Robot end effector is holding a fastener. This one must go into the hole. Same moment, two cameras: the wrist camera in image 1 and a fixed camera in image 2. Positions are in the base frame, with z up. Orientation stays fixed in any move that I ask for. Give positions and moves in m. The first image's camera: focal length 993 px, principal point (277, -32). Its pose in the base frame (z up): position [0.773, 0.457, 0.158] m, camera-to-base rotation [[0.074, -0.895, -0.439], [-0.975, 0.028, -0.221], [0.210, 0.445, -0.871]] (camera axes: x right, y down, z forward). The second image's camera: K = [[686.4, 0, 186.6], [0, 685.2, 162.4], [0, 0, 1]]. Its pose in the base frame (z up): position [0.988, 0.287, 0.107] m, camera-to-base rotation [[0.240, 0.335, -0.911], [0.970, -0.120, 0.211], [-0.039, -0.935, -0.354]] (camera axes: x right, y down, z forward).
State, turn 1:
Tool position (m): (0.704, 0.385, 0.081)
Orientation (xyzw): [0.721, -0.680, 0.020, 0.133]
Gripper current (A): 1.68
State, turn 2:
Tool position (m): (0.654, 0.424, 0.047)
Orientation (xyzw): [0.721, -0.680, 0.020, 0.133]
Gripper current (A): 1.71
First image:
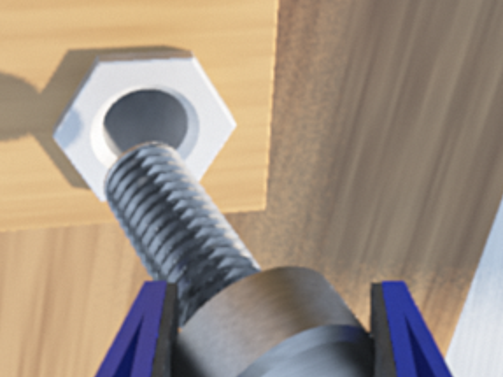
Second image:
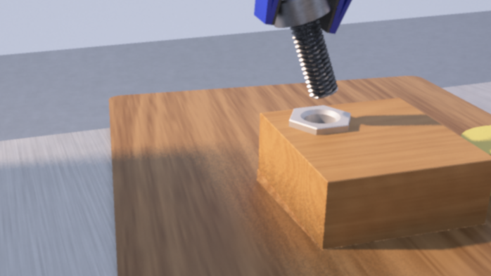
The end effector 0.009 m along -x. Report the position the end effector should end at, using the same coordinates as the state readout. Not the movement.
(0.645, 0.424, 0.047)
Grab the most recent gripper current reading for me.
1.71 A
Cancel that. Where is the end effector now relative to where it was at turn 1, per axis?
(-0.050, 0.039, -0.034)
